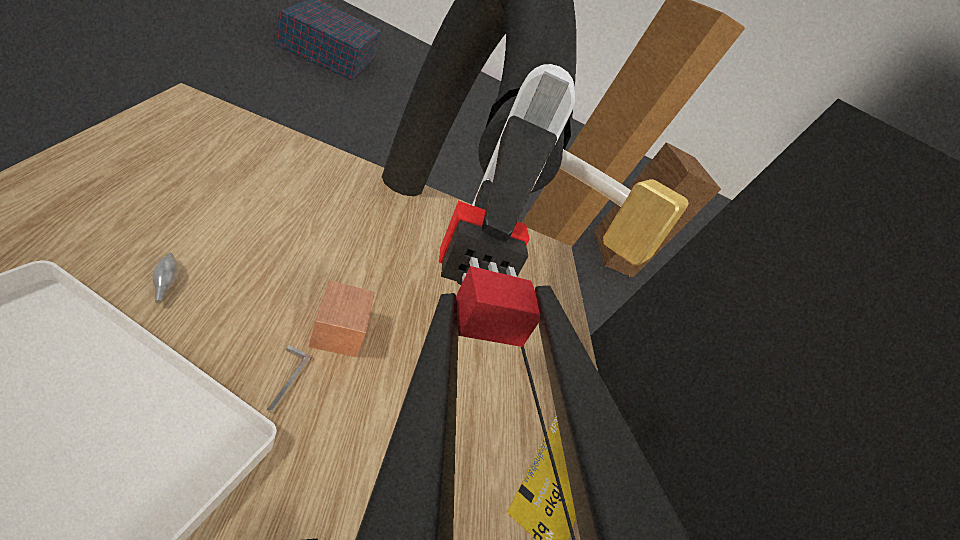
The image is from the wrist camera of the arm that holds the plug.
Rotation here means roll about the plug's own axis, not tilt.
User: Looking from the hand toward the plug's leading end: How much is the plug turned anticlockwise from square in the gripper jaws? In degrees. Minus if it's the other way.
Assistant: -27.4
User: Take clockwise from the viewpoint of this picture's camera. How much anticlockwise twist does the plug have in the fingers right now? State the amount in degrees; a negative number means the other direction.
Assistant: -27.4
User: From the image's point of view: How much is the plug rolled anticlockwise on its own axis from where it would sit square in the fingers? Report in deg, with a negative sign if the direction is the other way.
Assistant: -27.4
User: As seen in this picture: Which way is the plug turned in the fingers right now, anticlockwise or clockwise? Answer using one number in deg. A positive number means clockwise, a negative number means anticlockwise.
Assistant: +27.4
